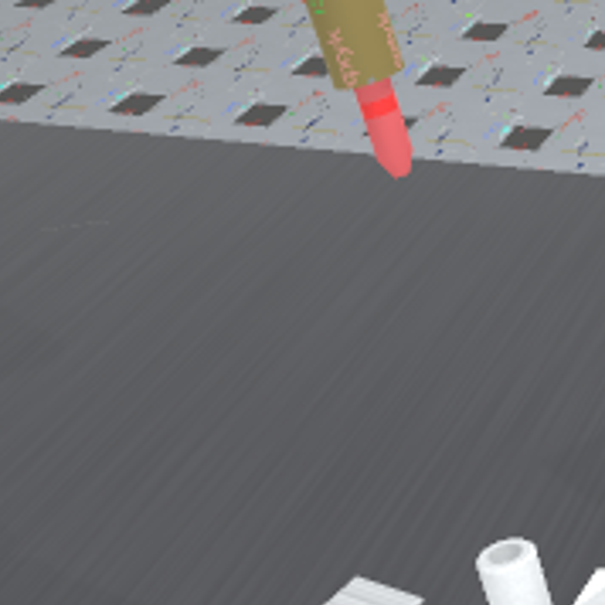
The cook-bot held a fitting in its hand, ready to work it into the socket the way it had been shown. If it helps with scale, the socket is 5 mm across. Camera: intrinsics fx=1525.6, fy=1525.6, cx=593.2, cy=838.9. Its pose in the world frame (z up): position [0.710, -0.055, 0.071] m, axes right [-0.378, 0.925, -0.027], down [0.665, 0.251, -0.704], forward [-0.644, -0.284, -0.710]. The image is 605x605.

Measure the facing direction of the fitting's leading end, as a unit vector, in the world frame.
[0.02, 0.26, -0.97]
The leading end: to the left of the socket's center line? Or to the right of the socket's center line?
right
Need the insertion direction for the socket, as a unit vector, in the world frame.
[0.00, 0.22, -0.97]
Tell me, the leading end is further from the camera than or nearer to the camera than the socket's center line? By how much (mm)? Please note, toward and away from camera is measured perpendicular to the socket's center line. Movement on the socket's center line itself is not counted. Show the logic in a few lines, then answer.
Leading end at (401, 174), socket at (504, 553)
Gap along the axis ≈ 48.9 mm
Pushed straight in, it lands at (511, 532)
Its miss has a component of 18.3 px further from the camera
Scale that way ≈ 3.43 px/mm
Offset = 18.3 / 3.43 = 5.3 mm
Answer: 5.3 mm further
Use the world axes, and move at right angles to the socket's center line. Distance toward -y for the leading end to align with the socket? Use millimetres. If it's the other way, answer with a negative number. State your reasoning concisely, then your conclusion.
Move to the right ≈ -1.7 mm, along [-0.56, 0.81, 0.19]
Move further from the camera ≈ -5.3 mm, along [-0.83, -0.54, -0.12]
y: -1.7 × 0.81 + -5.3 × -0.54 = 1.5 mm
Answer: -1.5
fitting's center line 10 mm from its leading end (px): (372, 85)
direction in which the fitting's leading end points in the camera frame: [0.26, 0.76, 0.60]
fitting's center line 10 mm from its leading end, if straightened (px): (374, 85)
